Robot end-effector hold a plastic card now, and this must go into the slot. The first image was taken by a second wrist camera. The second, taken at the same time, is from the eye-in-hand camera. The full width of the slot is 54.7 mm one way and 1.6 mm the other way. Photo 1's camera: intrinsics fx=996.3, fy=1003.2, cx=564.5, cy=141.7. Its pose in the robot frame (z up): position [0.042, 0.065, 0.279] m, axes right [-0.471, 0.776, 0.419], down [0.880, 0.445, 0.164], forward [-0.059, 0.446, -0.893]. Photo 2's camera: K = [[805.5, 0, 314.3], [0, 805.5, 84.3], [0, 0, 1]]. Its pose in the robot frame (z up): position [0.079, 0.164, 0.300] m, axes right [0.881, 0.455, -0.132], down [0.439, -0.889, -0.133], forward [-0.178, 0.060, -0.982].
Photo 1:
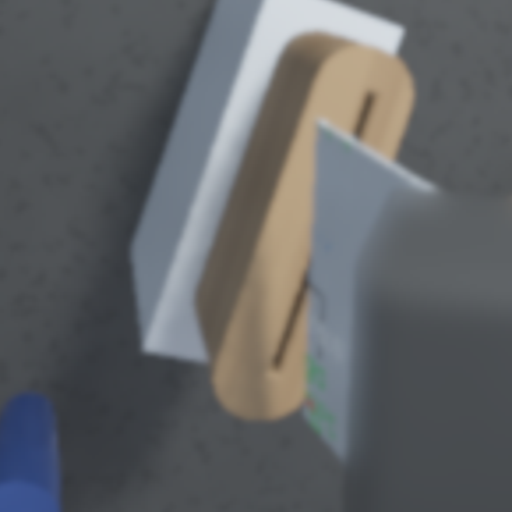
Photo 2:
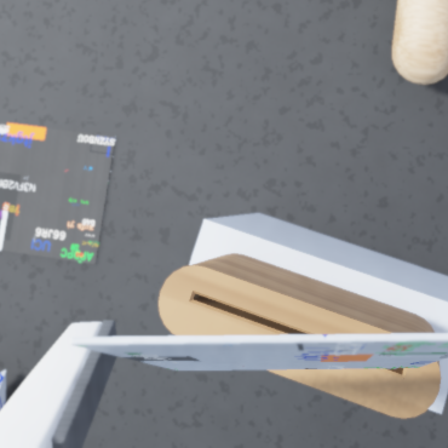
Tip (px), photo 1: [311, 273]
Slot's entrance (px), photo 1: [323, 234]
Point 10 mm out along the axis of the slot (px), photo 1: [334, 248]
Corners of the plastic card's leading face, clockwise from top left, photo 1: [315, 127], [320, 127], [308, 406], [303, 407]
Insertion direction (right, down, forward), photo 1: [-0.42, -0.16, 0.89]
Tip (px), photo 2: [297, 367]
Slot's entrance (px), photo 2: [295, 333]
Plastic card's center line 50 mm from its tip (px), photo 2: [291, 354]
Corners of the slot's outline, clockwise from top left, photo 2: [196, 294], [401, 367], [399, 374], [194, 300]
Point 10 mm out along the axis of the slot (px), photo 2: [289, 340]
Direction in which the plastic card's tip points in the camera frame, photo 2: [0.00, 0.37, 0.93]
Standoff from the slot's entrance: 14.9 mm
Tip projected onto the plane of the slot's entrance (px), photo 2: [307, 354]
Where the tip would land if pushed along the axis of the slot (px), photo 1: [295, 250]

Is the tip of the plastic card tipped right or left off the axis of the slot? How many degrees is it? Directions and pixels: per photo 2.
Left, 7.3°

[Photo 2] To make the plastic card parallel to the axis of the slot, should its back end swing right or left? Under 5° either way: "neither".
Left

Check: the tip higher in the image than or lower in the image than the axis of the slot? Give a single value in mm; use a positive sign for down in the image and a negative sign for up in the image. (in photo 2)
4.9

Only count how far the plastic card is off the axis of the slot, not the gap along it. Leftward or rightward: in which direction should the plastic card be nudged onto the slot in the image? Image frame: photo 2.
Leftward

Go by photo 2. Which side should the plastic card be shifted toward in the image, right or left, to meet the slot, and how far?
Left, 2.8 mm

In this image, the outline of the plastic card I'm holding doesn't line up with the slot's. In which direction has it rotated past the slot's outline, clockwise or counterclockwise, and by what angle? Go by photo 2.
Counterclockwise, 19.3°.

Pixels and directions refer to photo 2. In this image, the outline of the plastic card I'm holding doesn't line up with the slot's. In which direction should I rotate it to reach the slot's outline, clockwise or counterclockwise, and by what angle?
Clockwise, 19.3°.

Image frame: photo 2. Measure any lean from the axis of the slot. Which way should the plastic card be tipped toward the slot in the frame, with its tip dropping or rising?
rising

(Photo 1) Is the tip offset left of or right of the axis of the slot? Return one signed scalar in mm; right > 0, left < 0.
-5.0

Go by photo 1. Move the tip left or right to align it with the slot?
Right
